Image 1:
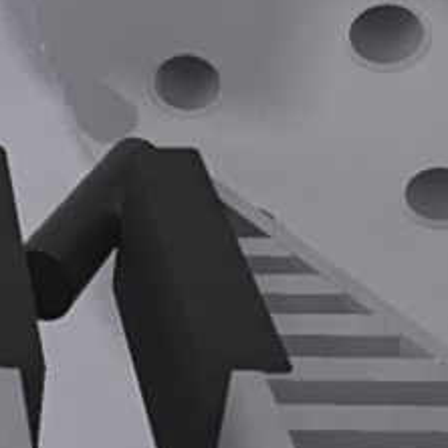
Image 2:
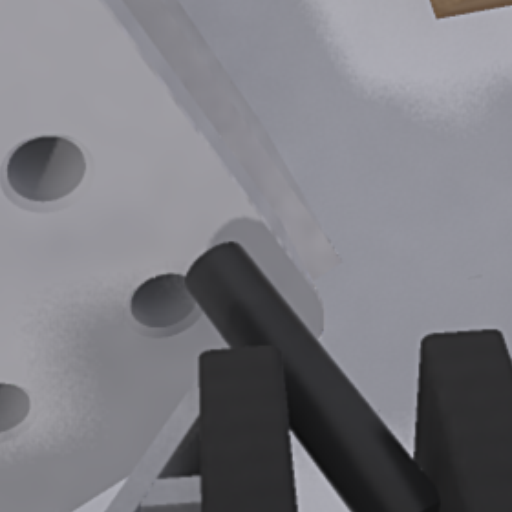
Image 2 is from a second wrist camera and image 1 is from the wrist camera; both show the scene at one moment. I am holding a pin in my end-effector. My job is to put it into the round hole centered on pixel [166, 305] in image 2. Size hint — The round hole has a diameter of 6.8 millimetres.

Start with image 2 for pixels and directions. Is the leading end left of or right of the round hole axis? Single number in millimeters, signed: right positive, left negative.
5.5
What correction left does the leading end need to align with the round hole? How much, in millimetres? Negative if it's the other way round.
5.5
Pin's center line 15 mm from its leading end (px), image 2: (309, 390)
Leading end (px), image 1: (137, 166)
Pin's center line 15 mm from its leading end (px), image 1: (91, 221)
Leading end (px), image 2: (214, 267)
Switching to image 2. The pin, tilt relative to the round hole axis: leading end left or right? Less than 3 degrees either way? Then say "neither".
Left
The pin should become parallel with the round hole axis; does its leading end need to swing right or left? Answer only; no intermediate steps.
Right
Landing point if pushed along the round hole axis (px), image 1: (138, 139)
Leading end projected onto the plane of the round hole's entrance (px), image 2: (201, 236)
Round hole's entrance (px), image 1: (187, 86)
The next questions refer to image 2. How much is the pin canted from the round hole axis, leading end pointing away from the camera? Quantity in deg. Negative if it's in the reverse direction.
-16
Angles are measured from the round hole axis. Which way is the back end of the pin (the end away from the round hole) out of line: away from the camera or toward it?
Away from the camera
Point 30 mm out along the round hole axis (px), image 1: (188, 283)
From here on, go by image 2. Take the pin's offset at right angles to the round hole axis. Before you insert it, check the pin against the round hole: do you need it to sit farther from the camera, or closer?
Farther
